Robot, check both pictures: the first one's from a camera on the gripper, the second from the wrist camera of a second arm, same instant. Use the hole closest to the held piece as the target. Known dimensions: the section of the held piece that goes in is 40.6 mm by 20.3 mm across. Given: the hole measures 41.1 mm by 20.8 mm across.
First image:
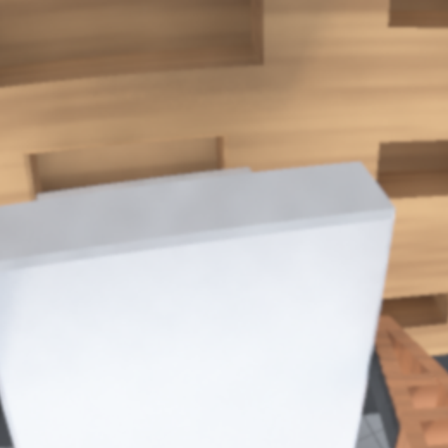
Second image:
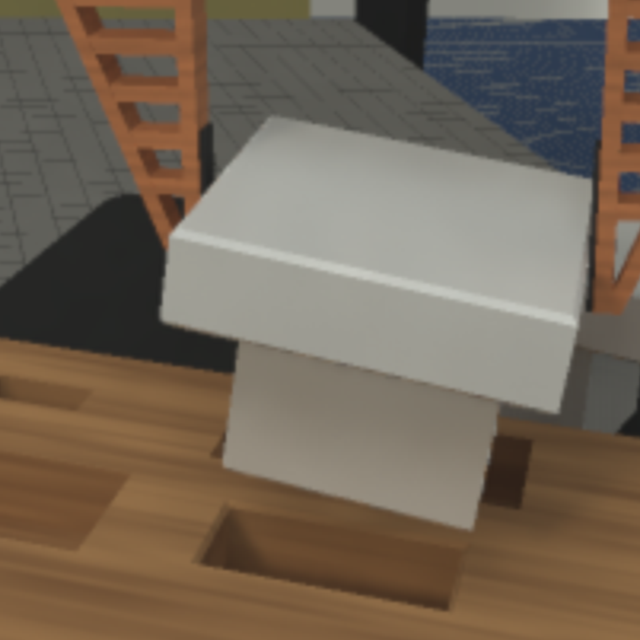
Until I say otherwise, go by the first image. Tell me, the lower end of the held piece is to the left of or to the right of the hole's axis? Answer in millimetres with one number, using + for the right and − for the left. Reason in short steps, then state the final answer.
Leading end at (146, 221), hole at (130, 189)
Gap along the axis ≈ 15.1 mm
Pushed straight in, it lands at (142, 185)
Its miss has a component of 12.6 px to the right
Scale that way ≈ 4.69 px/mm
Offset = 12.6 / 4.69 = 2.7 mm
Answer: 2.7
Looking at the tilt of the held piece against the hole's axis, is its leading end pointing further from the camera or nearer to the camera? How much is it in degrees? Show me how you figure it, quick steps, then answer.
If it were straight, the held piece would be seen about 30° from end-on
It's seen about 34° from end-on
Its rear end leans 34 - 30 = 4° further from the camera, so its leading end points nearer to the camera
Answer: Nearer, 4°
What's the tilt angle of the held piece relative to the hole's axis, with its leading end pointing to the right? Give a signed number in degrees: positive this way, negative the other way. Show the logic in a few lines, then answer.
Leading end at (146, 221)
30 mm back along its center line: (173, 317)
If it were straight, that would be at (157, 311)
The difference has a component of 15.7 px to the right
At about 6.03 px/mm, that's 15.7 / 6.03 = 2.6 mm
Its rear end leans asin(2.6 / 30) = 5° that way, so its leading end points to the left
Answer: -5
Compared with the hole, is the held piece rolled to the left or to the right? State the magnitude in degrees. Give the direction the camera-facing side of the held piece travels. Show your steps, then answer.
Across its leading end, its midline runs from (50, 234) to (240, 208)
Matched to the hole, that would run from (50, 235) to (240, 208)
So it's rolled about 0°
Answer: 0°
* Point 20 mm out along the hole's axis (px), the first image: (134, 237)
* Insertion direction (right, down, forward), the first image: [-0.10, -0.61, 0.79]
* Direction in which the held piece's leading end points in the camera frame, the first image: [-0.19, -0.64, 0.74]
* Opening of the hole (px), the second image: (332, 552)
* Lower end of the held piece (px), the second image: (356, 472)
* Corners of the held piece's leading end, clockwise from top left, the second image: (257, 419), (478, 474), (464, 530), (230, 470)
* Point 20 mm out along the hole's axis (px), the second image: (341, 444)
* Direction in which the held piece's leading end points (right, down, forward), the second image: [-0.11, 0.91, 0.39]
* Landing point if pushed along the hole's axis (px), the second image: (349, 553)
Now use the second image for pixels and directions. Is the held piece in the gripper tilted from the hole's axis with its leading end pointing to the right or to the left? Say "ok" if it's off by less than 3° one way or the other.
Left
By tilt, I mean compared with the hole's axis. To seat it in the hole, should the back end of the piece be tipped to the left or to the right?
left
